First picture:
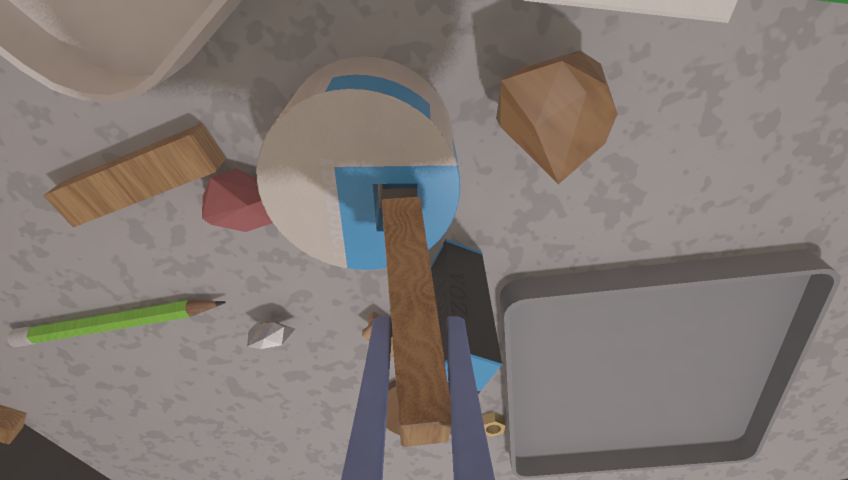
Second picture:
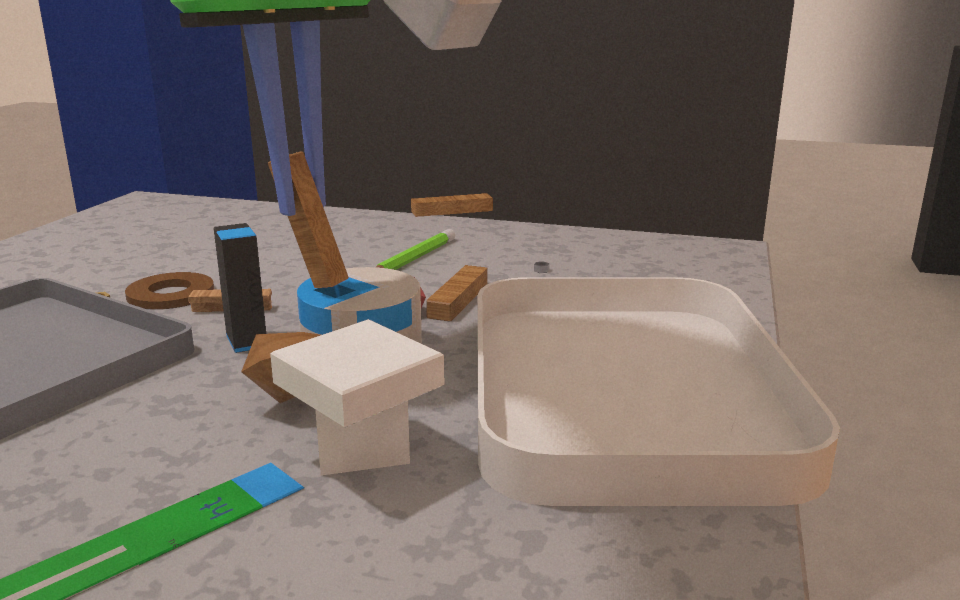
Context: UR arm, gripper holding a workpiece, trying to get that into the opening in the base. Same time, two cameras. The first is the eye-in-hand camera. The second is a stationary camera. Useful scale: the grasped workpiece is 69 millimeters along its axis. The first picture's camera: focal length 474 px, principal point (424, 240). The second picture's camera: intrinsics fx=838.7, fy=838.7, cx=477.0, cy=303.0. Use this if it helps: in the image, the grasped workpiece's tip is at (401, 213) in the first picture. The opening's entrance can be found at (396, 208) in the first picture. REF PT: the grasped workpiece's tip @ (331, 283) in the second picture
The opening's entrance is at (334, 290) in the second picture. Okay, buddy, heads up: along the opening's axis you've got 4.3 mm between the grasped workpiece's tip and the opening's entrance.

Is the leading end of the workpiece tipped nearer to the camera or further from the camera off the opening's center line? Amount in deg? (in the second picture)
Nearer, 10°
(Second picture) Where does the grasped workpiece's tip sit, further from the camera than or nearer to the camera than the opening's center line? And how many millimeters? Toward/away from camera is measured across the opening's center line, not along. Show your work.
The second picture: leading end at (331, 283), opening at (334, 290)
The first picture: leading end at (401, 213), opening at (396, 208)
Let g be the gap along the axis, d the offset away from the second picture's camera, and s the offset to the right in the second picture
s ≈ -1.0 mm
In the second picture it looks 3.4 mm out along the axis: 0.94 g + 0.35 d = 3.4
In the first picture it looks 1.7 mm across the axis (right is positive): -0.54 d - 0.84 s = 1.7
Solving: g = 4.2 mm, d = -1.6 mm
Final answer: Nearer, 1.6 mm
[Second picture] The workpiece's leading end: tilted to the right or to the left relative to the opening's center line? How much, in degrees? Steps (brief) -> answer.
Leading end at (331, 283)
50 mm back along its center line: (298, 191)
If it were straight, that would be at (325, 189)
The difference has a component of 27.9 px to the left
At about 2.03 px/mm, that's 27.9 / 2.03 = 13.7 mm
Its tail end leans asin(13.7 / 50) = 16° that way, so its leading end points to the right
Final answer: Right, 16°
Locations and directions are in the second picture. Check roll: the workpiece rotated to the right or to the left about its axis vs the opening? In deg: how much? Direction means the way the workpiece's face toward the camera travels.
Left, 1°
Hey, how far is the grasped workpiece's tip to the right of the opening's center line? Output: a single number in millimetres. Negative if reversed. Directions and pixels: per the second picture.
-1.0
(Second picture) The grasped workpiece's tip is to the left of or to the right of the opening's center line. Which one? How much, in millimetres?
Left, 1.0 mm
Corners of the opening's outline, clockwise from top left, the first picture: (372, 183), (417, 183), (418, 230), (376, 231)
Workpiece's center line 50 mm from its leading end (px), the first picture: (417, 360)
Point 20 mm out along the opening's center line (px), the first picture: (393, 243)
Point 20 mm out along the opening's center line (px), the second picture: (331, 253)
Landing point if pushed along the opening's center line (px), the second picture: (332, 291)
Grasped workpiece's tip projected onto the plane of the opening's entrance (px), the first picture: (401, 206)
